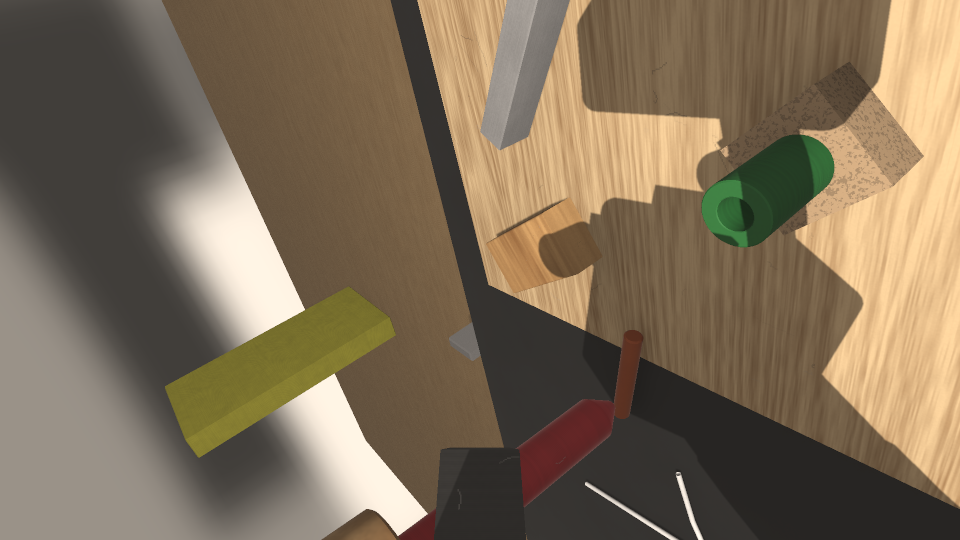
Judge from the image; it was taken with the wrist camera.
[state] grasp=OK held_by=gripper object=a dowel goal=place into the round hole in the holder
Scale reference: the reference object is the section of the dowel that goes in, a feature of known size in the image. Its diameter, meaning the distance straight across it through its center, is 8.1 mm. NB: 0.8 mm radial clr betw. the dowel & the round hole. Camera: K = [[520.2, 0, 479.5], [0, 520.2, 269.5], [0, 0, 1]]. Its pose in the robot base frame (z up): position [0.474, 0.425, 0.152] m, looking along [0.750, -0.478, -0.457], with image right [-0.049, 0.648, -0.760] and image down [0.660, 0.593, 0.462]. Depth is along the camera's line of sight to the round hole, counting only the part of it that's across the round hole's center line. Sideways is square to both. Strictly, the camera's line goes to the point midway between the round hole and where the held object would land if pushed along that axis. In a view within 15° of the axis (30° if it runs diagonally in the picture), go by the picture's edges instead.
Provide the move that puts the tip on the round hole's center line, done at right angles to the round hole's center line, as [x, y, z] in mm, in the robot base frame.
[-3.3, -13.8, 0.0]
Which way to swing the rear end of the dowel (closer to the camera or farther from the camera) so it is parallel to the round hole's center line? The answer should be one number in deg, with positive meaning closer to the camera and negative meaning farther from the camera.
-6
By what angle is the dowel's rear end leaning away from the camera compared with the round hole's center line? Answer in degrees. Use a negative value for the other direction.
-6
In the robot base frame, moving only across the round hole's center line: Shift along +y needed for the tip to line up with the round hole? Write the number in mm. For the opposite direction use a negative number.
-14
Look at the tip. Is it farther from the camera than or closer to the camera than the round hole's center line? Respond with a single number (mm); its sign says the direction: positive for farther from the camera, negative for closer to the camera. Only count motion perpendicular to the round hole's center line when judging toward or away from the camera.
0
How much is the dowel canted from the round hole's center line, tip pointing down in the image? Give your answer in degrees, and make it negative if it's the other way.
3
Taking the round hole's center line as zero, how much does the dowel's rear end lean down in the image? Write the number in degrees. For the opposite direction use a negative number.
-3
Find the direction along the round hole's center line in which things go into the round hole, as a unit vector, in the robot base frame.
[0.00, 0.00, -1.00]
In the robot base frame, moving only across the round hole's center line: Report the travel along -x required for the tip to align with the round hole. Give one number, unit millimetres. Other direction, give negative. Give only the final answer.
3
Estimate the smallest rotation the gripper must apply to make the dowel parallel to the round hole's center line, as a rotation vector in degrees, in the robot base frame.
[-2, 7, 0]
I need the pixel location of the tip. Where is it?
(610, 405)
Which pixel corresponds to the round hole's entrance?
(734, 215)
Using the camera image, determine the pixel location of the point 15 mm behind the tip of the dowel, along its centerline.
(556, 448)
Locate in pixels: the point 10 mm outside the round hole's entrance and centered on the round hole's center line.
(712, 231)
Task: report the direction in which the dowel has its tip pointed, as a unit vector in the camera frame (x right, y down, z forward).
[0.77, -0.36, 0.53]
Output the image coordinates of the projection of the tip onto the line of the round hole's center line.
(561, 348)
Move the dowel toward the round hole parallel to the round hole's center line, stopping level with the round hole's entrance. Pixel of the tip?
(778, 255)
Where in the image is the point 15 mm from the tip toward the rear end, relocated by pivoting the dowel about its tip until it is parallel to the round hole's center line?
(556, 454)
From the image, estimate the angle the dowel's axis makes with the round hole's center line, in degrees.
7
